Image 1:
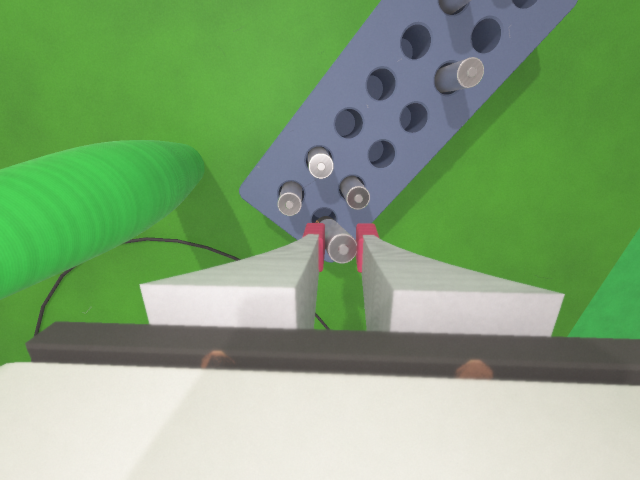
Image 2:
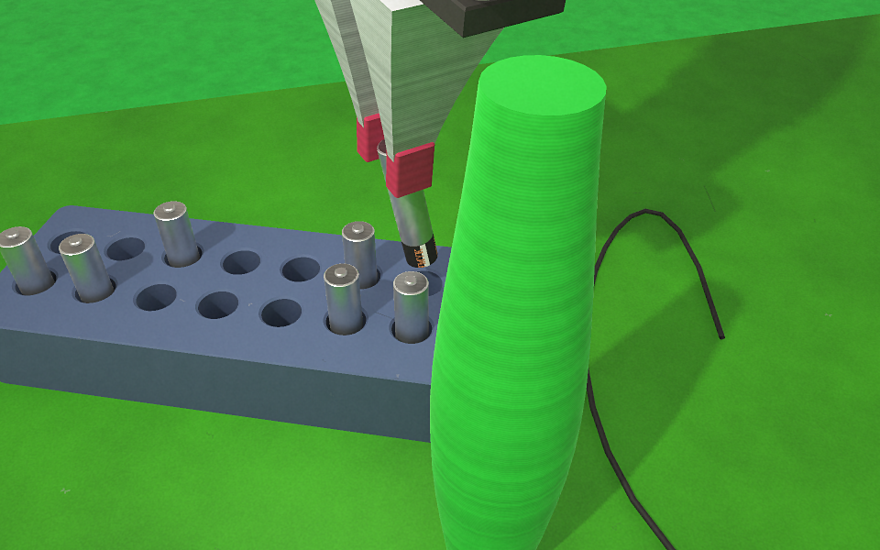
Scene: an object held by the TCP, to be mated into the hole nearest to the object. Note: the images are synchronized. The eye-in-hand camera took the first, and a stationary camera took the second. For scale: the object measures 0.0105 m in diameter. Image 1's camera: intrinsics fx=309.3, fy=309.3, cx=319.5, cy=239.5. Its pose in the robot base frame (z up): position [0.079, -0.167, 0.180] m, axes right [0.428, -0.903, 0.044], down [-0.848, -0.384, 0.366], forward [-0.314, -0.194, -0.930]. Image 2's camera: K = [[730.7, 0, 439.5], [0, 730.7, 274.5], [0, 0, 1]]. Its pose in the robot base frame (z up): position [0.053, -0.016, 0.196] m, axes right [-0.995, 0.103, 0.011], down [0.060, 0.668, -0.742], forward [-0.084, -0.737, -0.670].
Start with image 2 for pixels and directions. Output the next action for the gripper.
Tilt the object's tail end 10° right, pivoting on its tip. Then push it straight in.
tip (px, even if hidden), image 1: [325, 226]
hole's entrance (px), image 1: [324, 220]
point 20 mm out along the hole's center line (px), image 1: [326, 234]
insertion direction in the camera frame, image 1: [-0.04, -0.37, 0.93]
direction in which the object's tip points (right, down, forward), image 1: [-0.12, -0.21, 0.97]
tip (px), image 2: [422, 257]
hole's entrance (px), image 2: [423, 281]
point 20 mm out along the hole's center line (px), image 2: [423, 235]
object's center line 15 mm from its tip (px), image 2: [413, 222]
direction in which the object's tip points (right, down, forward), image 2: [0.16, 0.72, 0.67]
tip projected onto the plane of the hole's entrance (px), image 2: [422, 282]
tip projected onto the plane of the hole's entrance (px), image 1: [324, 219]
